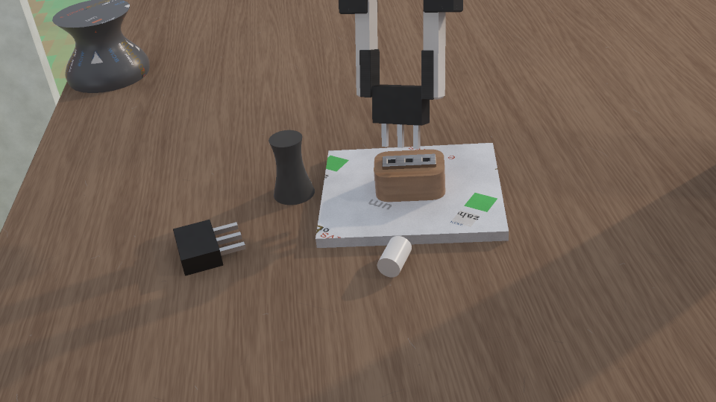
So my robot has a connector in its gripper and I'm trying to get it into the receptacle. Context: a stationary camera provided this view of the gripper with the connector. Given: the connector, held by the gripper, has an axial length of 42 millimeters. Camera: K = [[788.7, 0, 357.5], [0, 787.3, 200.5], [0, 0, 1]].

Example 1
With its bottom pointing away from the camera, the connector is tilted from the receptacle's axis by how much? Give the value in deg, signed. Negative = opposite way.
-22

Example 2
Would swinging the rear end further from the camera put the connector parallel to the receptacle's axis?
no

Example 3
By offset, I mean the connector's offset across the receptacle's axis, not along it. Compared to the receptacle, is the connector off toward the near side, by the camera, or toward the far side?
Toward the far side, 5 mm.

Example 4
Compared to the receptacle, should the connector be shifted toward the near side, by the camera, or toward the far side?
Toward the near side, 5 mm.

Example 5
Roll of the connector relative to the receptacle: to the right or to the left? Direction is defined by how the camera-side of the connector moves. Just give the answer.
left

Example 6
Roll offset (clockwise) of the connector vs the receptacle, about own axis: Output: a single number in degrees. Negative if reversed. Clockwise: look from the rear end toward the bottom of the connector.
24

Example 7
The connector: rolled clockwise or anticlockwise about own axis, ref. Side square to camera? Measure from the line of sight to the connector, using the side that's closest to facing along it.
clockwise

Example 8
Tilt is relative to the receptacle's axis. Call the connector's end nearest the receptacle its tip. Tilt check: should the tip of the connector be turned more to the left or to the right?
right
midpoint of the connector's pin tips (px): (400, 147)
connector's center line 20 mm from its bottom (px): (400, 118)
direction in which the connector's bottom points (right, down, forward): [0.02, 0.97, 0.23]
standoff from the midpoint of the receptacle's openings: 7 mm
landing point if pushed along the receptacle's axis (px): (401, 156)
